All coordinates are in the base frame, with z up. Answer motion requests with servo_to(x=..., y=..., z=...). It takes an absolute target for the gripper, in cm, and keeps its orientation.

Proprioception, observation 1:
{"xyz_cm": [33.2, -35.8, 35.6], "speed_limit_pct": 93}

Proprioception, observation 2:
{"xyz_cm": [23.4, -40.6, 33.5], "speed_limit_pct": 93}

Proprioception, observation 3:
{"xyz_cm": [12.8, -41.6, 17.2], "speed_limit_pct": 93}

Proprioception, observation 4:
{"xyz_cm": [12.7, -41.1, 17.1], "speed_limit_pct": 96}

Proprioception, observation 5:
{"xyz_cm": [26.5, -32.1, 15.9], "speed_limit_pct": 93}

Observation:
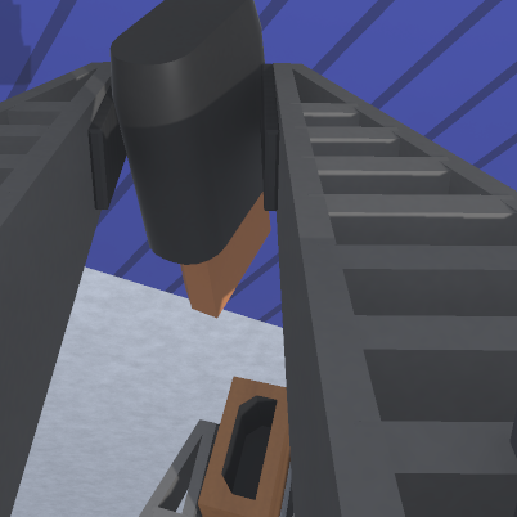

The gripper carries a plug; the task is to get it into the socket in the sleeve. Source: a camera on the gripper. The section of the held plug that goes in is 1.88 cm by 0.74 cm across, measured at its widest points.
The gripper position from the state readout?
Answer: [26.5, -32.1, 15.9]
